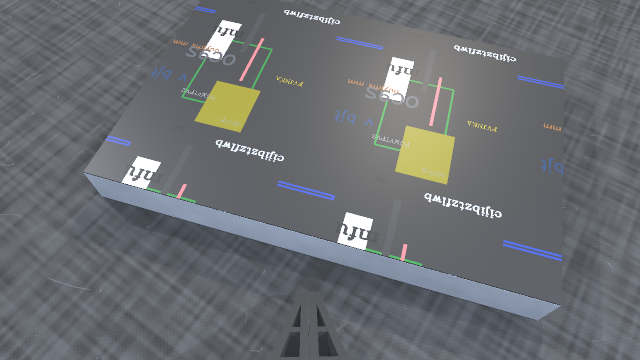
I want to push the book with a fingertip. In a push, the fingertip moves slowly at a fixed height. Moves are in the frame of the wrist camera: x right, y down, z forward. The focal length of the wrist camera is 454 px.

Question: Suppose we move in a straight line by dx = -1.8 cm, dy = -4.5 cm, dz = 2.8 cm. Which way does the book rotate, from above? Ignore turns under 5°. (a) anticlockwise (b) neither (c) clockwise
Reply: c

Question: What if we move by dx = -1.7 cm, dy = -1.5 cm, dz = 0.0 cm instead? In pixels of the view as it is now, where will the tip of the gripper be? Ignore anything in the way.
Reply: [267, 268]
